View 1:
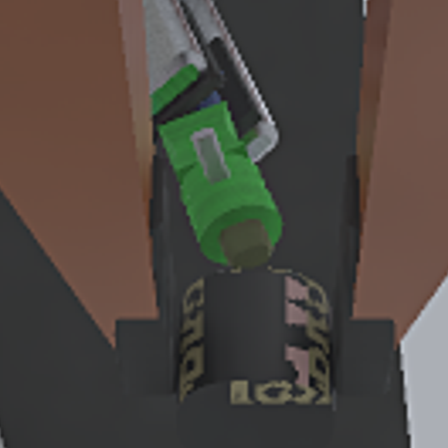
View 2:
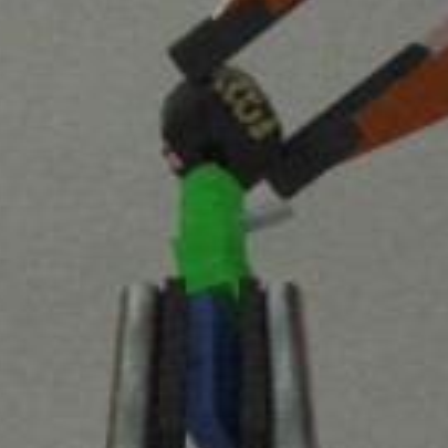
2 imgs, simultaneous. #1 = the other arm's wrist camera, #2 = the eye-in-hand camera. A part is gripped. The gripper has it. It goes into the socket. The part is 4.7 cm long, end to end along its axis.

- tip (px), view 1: (251, 257)
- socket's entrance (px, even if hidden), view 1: (245, 318)
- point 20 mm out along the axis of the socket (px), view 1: (246, 189)
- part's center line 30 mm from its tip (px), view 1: (196, 130)
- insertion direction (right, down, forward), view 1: [0.00, 0.80, -0.60]
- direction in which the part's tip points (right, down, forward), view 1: [0.25, 0.61, -0.76]
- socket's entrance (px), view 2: (216, 158)
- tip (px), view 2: (212, 176)
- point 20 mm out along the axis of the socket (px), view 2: (223, 198)
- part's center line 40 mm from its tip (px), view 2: (212, 391)
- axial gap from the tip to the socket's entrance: 9.7 mm
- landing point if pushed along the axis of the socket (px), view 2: (209, 158)
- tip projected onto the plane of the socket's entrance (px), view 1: (251, 322)
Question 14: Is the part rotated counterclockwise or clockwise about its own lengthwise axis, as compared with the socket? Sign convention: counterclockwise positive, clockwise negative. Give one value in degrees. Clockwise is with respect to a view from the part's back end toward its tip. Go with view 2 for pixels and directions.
-14
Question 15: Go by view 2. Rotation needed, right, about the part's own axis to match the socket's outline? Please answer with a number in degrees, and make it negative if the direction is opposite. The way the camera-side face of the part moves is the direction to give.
-14
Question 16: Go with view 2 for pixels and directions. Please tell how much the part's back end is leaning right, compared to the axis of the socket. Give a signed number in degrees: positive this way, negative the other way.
-6
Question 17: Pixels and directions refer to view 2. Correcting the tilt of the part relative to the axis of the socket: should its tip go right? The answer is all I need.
no
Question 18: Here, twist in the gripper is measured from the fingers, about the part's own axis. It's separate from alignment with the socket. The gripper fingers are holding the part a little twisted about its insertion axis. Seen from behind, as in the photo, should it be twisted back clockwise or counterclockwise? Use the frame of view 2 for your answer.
Clockwise
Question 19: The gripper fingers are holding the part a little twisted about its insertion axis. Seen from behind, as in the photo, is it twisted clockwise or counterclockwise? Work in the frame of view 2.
Counterclockwise
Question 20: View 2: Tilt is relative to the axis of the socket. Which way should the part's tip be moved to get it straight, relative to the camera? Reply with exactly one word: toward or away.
away
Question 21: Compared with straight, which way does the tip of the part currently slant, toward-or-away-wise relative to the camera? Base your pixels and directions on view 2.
Toward the camera
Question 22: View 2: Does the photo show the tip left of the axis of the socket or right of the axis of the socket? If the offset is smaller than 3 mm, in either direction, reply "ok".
ok
